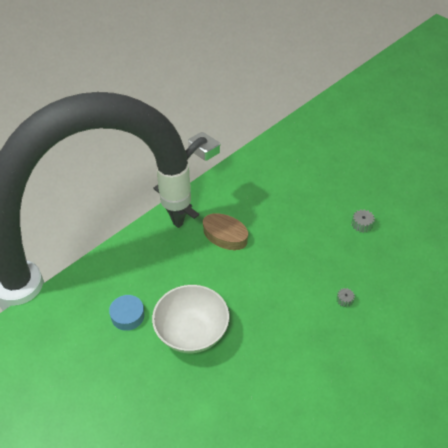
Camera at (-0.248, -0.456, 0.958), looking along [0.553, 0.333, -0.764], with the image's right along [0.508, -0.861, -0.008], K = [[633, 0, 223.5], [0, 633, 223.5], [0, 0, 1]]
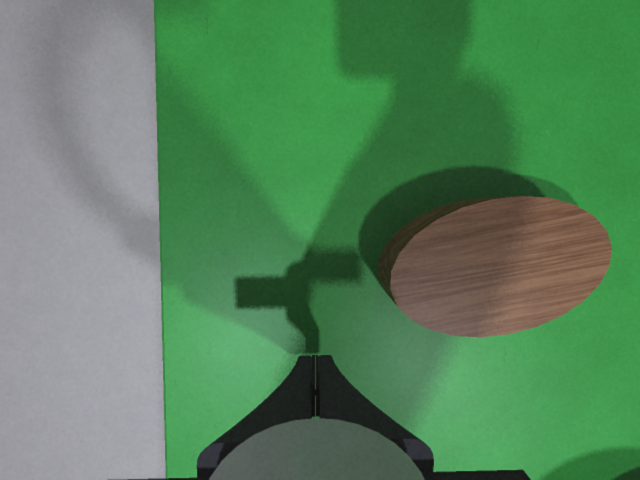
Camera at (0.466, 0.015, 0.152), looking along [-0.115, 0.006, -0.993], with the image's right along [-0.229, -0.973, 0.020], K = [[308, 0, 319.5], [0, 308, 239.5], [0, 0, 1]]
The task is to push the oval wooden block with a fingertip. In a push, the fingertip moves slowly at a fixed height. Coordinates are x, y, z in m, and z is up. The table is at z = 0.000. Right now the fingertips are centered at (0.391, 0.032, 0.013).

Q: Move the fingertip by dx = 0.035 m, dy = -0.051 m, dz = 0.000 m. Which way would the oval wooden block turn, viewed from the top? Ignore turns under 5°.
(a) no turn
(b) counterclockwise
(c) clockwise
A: c

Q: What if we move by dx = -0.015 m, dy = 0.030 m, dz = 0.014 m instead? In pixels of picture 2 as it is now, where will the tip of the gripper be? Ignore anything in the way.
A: (256, 432)
